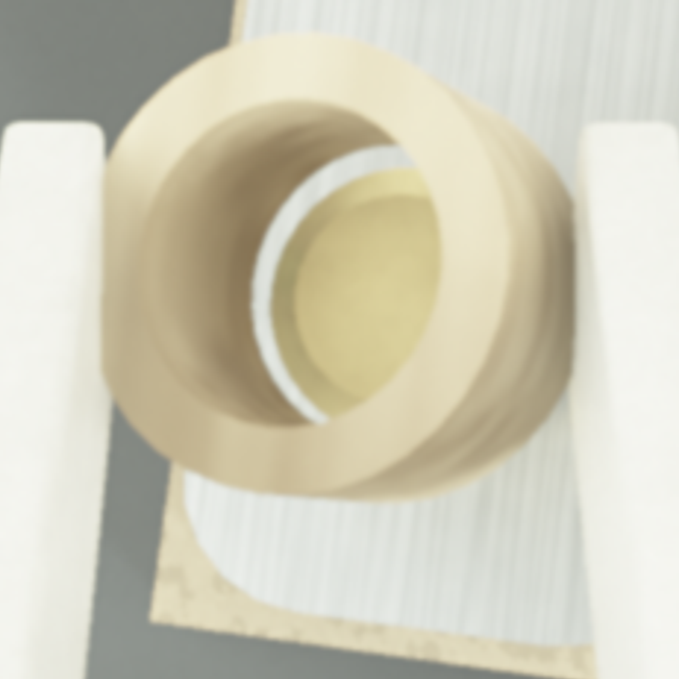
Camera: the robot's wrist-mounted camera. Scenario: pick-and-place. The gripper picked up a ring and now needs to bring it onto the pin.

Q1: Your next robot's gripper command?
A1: Swing the ring's tail end 12.3° right, pivoting on its leading end. Then slide it straight on.
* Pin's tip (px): (399, 299)
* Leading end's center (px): (389, 293)
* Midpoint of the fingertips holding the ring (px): (340, 233)
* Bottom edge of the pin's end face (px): (399, 405)
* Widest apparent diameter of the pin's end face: 212 px
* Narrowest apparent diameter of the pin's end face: 207 px
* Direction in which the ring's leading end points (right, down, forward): [0.38, 0.12, 0.92]
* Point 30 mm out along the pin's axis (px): (305, 218)

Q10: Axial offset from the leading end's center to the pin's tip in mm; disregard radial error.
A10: Hard to tell when looking along the axis: probably 0 to 5 mm. A side view would settle it.
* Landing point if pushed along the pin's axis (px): (396, 299)
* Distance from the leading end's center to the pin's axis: 0.2 mm
